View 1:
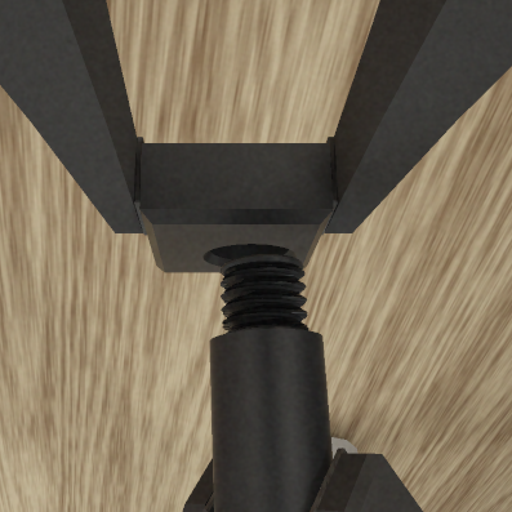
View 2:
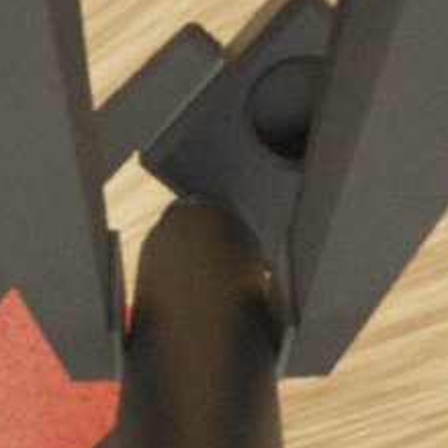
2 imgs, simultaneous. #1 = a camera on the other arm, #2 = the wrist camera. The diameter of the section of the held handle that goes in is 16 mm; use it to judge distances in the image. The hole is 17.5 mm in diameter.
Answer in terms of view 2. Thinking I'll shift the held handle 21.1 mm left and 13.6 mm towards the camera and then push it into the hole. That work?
Not yet. That move goes the wrong way. Swing the held handle's tail end 2° right, pivoting on its tip. Shift the held handle 21.1 mm right and 13.6 mm towards the camera. Then slide it straight in.
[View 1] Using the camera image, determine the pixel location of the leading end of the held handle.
(261, 265)
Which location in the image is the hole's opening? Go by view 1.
(249, 257)
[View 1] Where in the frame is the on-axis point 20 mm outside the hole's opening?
(251, 347)
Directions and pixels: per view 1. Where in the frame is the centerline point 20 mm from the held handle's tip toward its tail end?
(267, 374)
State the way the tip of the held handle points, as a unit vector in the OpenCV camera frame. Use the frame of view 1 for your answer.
[-0.03, -0.93, 0.36]
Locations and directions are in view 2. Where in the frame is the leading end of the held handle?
(201, 232)
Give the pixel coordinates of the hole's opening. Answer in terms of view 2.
(302, 115)
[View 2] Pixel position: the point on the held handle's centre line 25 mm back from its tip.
(200, 294)
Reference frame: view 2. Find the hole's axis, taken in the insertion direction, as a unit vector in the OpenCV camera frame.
[-0.04, -0.44, 0.90]
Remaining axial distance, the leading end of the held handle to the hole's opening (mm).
8.5 mm
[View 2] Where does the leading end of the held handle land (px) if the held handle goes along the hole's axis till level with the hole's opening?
(200, 214)
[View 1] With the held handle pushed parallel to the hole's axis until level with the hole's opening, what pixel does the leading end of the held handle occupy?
(260, 222)
